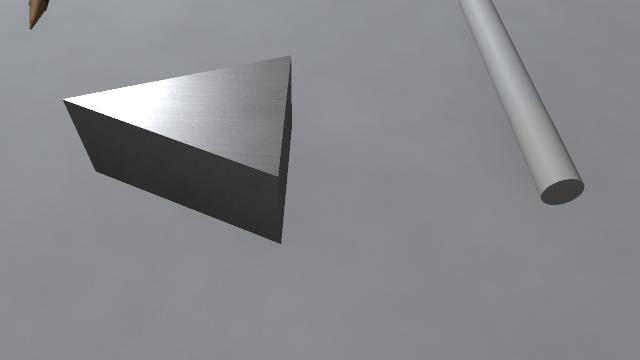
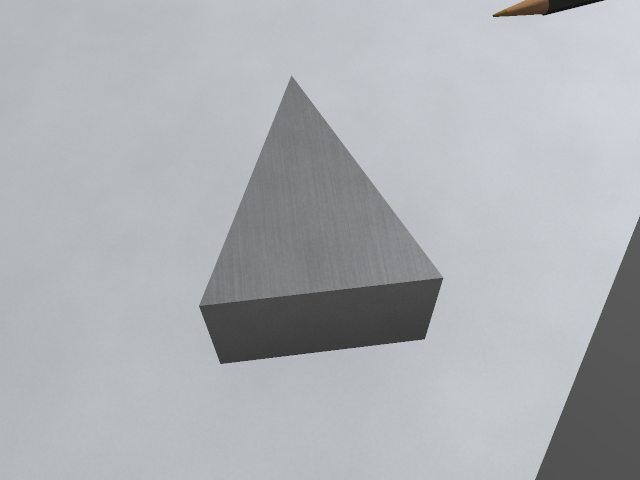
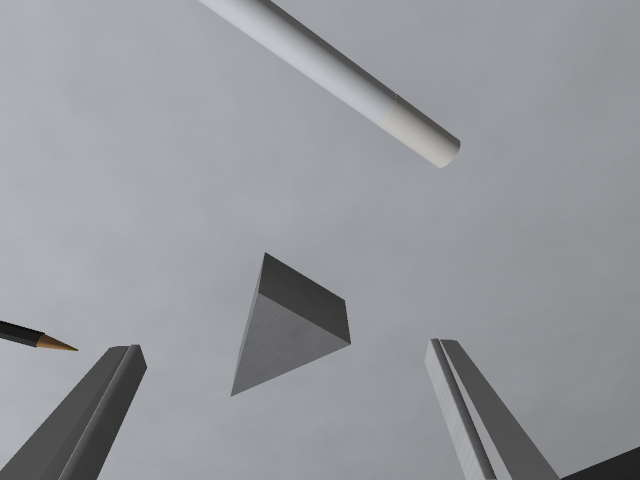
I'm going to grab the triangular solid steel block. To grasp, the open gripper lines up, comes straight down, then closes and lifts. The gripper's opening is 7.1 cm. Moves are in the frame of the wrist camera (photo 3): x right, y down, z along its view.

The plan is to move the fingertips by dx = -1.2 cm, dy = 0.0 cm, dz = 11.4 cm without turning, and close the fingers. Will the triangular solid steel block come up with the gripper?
No.
